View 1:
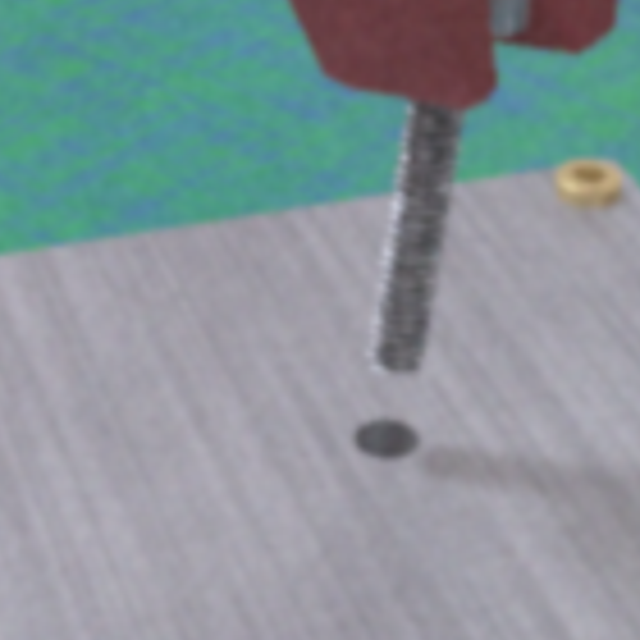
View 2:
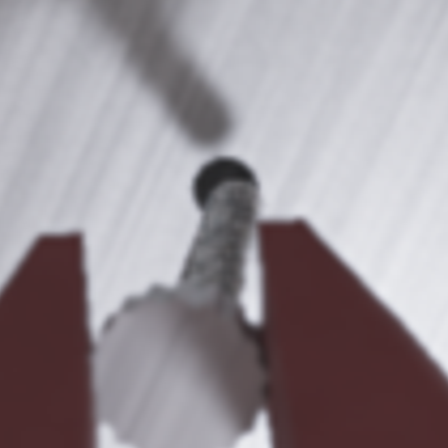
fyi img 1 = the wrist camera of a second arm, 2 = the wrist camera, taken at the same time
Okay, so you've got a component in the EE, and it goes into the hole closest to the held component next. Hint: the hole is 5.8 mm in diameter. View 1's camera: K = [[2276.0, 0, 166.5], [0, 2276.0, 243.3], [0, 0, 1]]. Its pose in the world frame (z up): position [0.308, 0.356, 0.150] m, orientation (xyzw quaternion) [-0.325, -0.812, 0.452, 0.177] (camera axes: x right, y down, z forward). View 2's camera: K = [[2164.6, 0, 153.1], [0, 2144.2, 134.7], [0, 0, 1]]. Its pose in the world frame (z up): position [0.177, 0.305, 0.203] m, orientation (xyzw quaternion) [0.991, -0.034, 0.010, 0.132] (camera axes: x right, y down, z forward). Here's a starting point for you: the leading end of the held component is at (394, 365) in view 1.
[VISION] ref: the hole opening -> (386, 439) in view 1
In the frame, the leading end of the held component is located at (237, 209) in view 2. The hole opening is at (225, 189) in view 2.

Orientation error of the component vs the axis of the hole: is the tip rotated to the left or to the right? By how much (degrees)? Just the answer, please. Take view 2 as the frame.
10.4 degrees right
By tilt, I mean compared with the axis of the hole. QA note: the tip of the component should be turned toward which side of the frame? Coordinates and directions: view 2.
Left
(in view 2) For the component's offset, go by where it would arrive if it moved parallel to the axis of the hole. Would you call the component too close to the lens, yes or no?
Yes
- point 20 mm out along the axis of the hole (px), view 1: (397, 245)
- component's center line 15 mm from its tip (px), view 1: (420, 205)
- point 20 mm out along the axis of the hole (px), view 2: (241, 264)
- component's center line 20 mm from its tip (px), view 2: (205, 299)
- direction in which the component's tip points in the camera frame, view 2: [0.15, -0.29, 0.94]
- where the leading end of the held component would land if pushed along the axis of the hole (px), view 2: (230, 180)
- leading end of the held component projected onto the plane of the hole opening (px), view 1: (389, 445)
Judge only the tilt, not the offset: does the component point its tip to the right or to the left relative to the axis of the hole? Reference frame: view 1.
left
